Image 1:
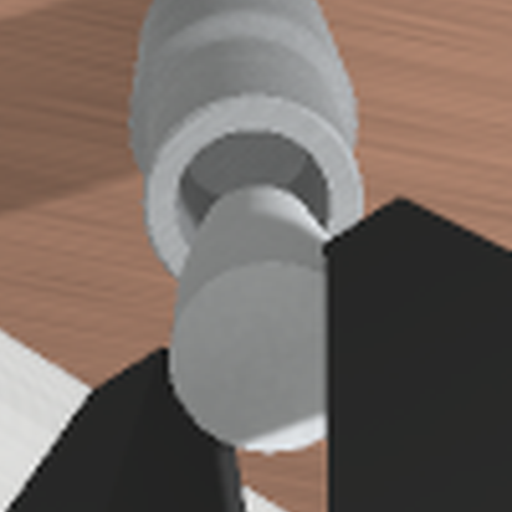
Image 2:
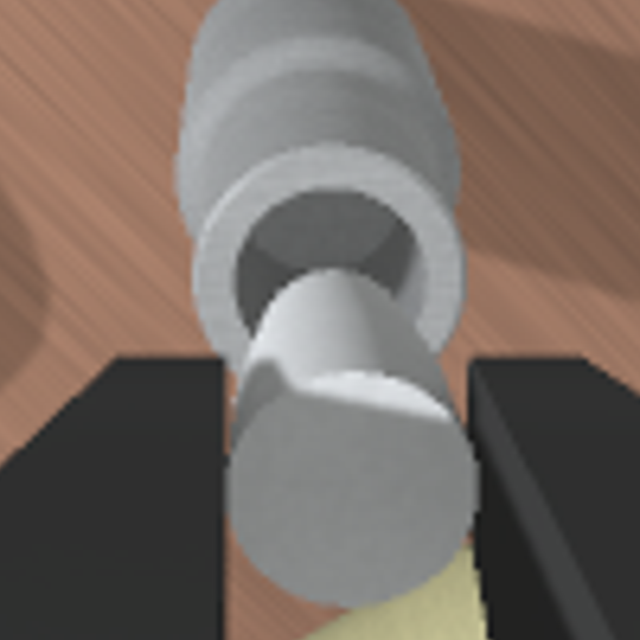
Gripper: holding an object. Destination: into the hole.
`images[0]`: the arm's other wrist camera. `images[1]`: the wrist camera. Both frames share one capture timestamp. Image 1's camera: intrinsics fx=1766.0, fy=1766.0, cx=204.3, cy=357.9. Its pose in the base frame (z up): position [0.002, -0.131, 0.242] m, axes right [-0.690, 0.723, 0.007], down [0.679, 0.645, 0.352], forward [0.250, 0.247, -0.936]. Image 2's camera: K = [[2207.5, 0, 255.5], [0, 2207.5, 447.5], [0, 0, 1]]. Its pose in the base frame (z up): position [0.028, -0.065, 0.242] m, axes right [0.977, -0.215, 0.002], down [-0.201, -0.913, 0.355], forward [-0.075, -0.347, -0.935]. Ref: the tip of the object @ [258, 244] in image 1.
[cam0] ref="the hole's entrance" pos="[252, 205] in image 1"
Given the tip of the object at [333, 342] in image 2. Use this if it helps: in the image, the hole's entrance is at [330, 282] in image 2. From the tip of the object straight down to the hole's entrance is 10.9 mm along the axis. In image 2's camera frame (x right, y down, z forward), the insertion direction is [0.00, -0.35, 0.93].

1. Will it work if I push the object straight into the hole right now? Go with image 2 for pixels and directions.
Yes. It's lined up and straight, so push it straight in.

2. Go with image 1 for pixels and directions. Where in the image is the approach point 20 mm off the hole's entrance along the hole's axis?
[262, 290]

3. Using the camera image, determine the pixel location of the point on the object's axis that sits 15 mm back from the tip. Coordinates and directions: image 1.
[266, 316]

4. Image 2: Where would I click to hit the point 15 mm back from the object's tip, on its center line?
[345, 436]

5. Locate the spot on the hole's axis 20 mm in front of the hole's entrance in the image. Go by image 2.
[343, 392]

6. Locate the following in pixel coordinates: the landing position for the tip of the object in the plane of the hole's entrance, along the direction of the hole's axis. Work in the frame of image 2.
[327, 286]

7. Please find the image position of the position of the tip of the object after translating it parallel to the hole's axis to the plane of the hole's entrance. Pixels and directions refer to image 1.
[252, 201]
